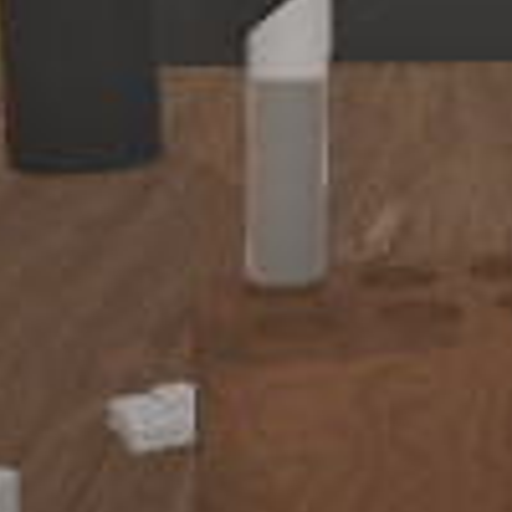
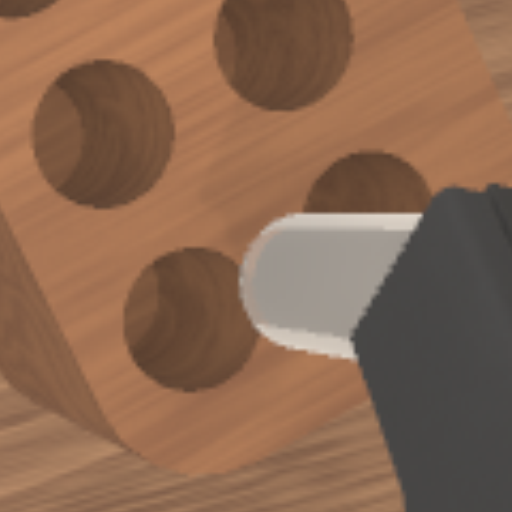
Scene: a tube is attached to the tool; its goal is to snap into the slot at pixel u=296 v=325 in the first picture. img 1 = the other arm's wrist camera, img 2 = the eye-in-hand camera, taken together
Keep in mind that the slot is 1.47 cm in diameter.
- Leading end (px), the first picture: (285, 277)
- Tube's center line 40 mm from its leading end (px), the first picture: (289, 47)
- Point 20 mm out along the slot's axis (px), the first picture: (293, 207)
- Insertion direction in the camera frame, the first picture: [0.01, 1.00, 0.09]
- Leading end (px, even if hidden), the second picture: (301, 280)
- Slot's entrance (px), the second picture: (369, 223)
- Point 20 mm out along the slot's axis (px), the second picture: (466, 231)
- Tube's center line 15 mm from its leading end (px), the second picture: (365, 286)
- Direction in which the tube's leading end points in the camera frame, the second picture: [-0.13, -0.07, 0.99]
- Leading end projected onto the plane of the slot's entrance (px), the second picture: (280, 277)
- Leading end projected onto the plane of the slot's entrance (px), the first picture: (286, 305)
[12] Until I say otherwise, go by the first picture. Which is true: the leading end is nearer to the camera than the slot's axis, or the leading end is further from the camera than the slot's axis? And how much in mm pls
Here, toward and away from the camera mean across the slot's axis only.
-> Further, 10.7 mm
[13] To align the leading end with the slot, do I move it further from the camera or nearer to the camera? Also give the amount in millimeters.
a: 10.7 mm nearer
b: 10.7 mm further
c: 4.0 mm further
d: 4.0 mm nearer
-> a
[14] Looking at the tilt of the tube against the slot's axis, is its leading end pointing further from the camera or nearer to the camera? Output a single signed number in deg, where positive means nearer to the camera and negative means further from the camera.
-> 0
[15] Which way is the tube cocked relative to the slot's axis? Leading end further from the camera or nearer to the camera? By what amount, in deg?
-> 0 degrees
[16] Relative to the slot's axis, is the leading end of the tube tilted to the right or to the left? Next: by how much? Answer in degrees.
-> Left, 2 degrees
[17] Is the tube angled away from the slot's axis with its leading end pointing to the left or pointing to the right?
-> Left
